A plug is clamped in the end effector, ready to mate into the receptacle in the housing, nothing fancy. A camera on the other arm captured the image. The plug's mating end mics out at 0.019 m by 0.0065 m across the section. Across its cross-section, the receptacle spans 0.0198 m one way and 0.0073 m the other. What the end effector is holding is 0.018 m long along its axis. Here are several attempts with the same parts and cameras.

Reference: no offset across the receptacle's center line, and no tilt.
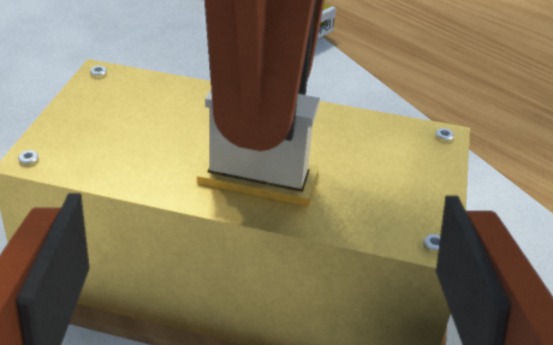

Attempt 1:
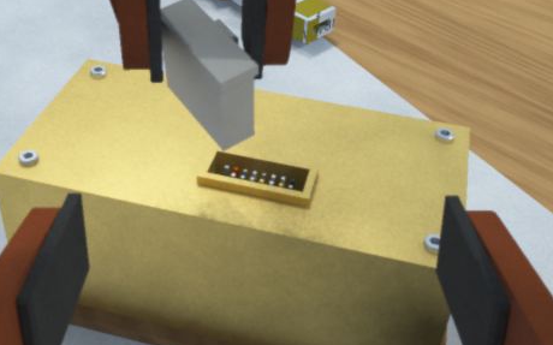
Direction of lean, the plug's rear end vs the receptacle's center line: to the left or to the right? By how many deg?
Left, 2°

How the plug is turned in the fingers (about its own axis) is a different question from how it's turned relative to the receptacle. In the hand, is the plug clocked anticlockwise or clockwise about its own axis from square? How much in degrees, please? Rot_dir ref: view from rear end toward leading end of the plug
Anticlockwise, 28°

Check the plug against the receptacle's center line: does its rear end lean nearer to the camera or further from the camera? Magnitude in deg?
Nearer, 12°
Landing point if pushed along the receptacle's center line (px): x=209, y=188

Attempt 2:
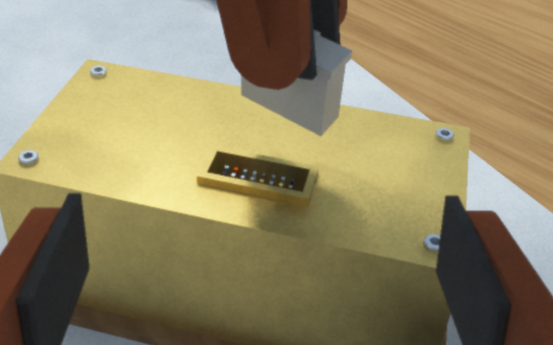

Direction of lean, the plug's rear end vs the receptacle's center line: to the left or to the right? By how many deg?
Left, 1°

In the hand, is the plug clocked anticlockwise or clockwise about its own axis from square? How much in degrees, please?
Clockwise, 9°

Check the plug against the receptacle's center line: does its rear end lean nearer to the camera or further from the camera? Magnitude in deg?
Nearer, 10°
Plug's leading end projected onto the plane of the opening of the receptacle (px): x=285, y=152

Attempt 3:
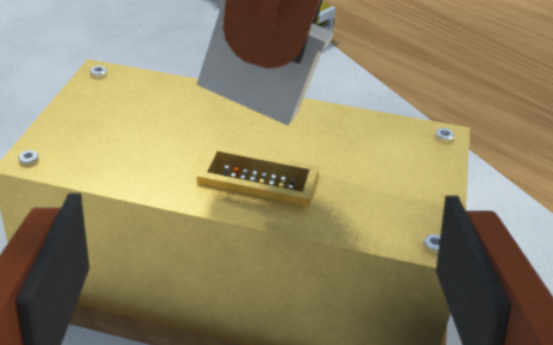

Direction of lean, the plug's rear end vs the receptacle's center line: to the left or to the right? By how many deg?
Right, 15°

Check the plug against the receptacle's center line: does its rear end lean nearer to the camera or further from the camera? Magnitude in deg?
Further, 10°
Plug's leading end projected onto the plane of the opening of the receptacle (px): x=244, y=168

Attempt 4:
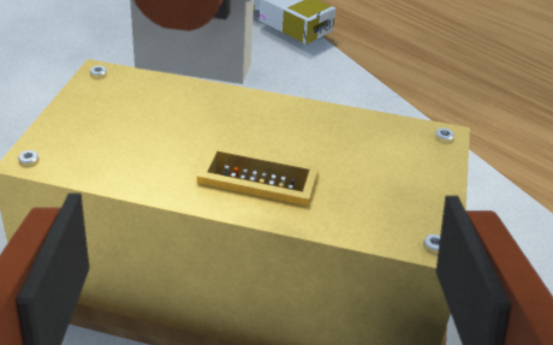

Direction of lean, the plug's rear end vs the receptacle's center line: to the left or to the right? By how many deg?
0°

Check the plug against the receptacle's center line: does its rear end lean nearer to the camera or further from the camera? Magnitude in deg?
0°
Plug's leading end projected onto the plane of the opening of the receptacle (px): x=194, y=187

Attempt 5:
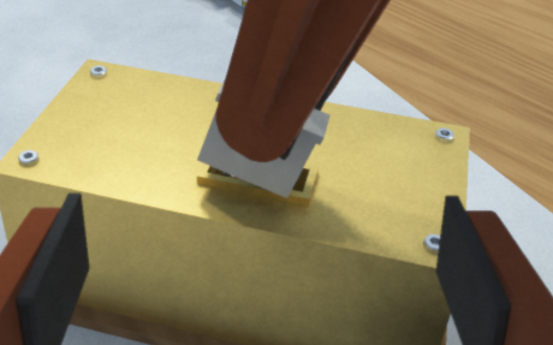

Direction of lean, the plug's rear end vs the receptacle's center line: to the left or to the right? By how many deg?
Right, 16°

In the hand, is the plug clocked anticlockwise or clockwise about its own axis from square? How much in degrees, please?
Anticlockwise, 13°

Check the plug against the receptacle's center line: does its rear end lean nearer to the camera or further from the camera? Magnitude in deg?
Nearer, 4°
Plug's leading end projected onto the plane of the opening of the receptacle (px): x=245, y=180
